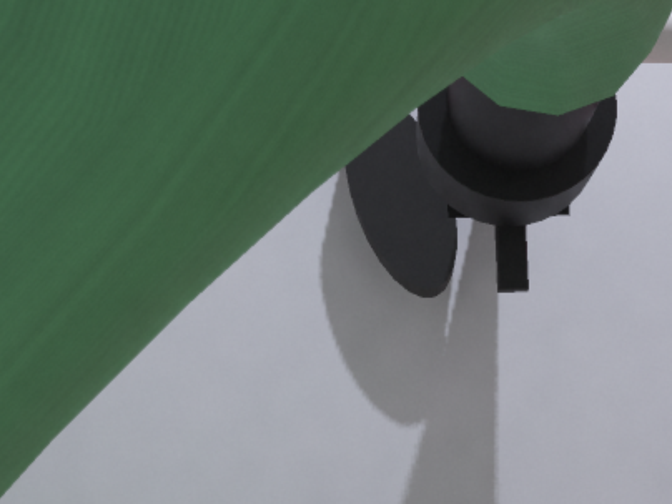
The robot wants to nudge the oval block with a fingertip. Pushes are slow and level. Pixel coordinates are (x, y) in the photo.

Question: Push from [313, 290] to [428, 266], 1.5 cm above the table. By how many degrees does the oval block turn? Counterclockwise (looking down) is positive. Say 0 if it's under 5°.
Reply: 27
